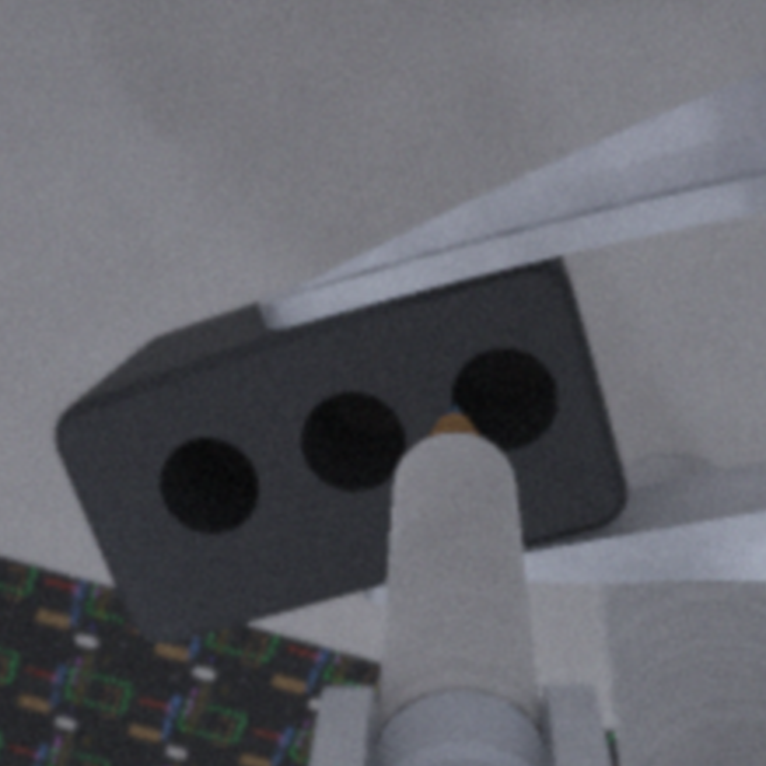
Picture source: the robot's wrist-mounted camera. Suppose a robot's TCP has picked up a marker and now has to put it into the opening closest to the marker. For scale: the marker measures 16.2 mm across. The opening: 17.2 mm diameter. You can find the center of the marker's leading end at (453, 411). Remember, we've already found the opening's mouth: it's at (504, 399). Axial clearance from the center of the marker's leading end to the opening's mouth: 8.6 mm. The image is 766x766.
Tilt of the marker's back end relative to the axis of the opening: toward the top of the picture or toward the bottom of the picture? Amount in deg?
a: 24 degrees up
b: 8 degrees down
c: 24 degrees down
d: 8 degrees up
b

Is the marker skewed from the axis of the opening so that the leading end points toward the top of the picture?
Yes

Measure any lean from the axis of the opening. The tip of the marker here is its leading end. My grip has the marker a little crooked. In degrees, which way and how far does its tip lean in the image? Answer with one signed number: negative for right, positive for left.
3°

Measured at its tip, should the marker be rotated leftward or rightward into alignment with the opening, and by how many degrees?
Rightward, 3°

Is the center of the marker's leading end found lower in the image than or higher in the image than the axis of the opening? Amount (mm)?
Higher, 0.2 mm
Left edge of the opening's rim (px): (450, 398)
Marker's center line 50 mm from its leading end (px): (456, 571)
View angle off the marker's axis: 22 degrees
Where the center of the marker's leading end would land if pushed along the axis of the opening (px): (455, 397)
